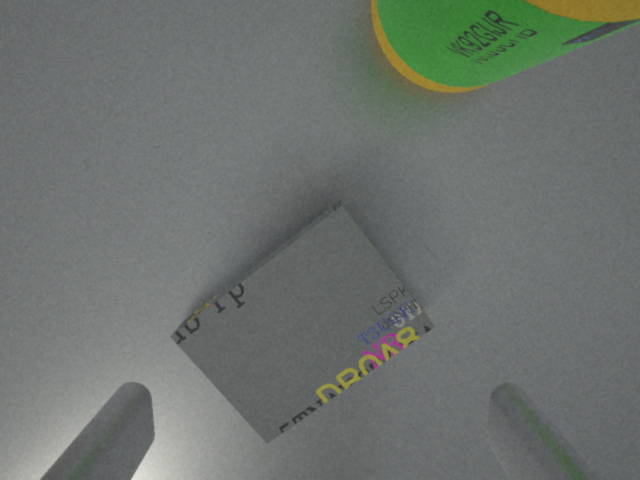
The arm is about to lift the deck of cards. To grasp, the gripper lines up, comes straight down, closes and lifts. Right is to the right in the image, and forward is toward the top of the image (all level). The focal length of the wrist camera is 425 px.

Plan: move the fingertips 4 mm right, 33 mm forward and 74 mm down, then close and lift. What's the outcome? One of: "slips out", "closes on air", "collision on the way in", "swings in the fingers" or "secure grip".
slips out
